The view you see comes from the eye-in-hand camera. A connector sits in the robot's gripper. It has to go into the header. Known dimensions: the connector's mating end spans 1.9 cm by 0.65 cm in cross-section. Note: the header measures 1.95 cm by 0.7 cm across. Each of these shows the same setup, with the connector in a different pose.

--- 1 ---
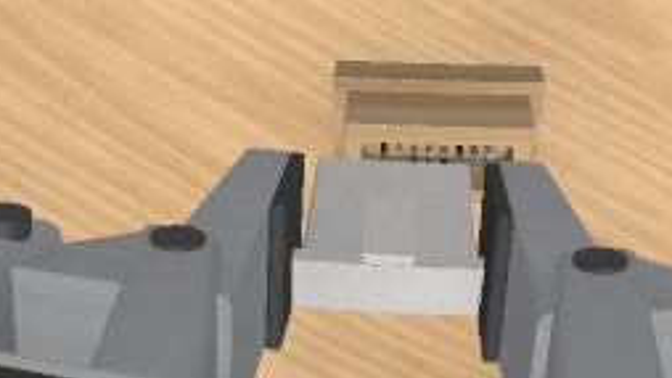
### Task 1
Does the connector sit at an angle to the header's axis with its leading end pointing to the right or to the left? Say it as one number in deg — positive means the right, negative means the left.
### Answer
0
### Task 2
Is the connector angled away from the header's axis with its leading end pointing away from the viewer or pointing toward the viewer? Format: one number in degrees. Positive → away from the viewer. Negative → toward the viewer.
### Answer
-2
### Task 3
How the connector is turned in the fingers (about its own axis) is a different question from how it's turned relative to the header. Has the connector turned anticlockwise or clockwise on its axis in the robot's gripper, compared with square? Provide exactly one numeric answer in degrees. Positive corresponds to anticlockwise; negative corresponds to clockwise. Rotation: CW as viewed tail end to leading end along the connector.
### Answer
0
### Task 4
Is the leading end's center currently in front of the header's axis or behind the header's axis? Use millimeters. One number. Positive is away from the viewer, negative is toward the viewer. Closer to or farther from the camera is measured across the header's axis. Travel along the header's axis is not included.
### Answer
0
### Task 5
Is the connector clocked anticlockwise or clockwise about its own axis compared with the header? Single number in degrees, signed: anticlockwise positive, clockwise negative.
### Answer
-1

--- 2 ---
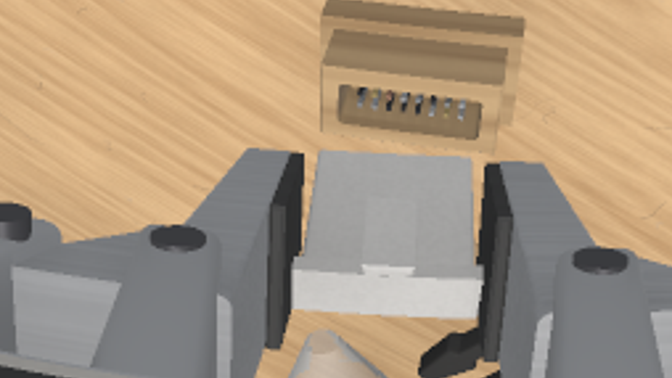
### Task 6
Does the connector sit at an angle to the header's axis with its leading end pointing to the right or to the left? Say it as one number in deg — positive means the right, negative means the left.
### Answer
-7
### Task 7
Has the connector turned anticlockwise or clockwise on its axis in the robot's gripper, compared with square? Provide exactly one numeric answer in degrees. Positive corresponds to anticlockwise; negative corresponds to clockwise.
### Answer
0
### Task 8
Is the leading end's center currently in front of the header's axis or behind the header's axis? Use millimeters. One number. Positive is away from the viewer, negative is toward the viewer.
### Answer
0
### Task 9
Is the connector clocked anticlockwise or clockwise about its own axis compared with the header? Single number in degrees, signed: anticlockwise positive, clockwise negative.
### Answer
0

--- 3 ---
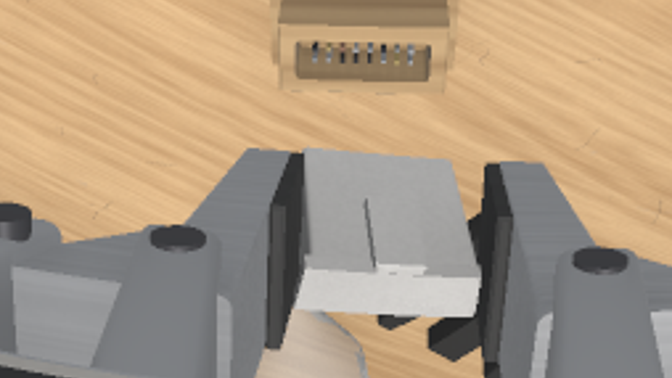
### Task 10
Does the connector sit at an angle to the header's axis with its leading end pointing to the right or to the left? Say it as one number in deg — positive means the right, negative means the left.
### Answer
-7
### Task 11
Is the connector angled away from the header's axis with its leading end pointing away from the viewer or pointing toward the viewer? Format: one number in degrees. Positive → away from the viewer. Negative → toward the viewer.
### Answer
0
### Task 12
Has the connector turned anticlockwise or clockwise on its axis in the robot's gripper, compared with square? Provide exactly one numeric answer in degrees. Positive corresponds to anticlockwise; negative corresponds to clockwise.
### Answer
-11
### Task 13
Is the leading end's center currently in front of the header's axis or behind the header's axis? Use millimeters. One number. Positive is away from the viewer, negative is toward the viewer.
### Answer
0
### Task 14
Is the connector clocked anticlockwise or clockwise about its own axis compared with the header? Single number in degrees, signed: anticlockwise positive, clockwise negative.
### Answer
-11

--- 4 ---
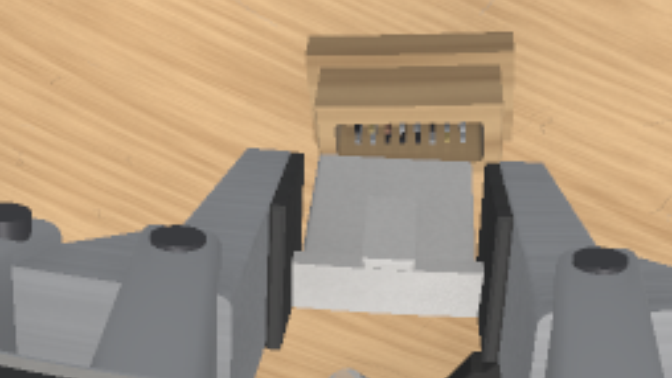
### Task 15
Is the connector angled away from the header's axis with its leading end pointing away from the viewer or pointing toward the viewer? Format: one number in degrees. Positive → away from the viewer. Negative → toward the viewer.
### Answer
4
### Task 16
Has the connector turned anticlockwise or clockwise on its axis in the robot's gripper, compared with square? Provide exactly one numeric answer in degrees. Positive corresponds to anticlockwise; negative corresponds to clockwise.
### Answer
0
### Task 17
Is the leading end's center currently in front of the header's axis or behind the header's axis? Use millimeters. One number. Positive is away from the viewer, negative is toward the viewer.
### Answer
-1
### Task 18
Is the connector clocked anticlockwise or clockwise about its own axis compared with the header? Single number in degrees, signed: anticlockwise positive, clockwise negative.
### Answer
-5

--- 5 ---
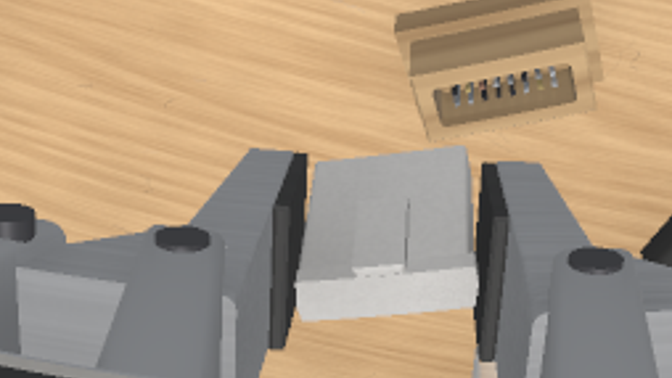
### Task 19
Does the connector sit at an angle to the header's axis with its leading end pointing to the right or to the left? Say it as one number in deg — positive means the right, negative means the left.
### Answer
0
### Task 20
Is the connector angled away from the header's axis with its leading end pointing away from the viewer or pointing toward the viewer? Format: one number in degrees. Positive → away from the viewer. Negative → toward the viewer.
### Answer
-1
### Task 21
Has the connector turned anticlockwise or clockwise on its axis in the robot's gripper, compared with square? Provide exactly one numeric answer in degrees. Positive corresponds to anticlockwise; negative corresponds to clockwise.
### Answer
13
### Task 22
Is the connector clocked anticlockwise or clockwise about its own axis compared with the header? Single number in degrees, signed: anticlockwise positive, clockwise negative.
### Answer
-3

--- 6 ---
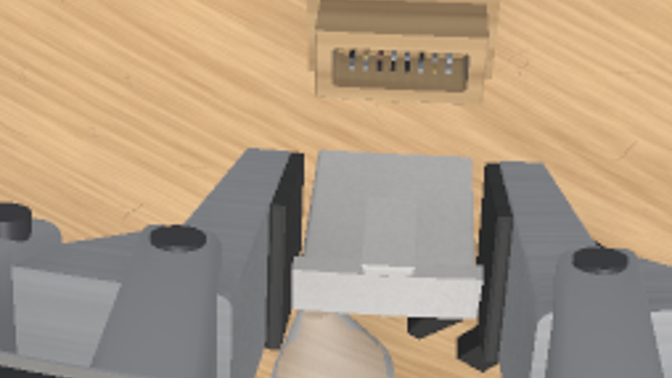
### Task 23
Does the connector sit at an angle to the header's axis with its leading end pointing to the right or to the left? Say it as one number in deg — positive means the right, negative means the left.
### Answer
0
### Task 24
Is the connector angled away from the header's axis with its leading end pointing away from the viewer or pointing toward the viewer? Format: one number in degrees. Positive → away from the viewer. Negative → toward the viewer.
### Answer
0
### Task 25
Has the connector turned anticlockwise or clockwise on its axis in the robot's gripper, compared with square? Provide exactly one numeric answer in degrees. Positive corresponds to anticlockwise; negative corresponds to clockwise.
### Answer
0
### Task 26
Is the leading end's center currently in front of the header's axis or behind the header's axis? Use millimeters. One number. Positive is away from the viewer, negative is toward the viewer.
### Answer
0
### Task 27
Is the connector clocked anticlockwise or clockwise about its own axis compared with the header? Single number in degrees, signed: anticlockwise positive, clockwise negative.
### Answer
0
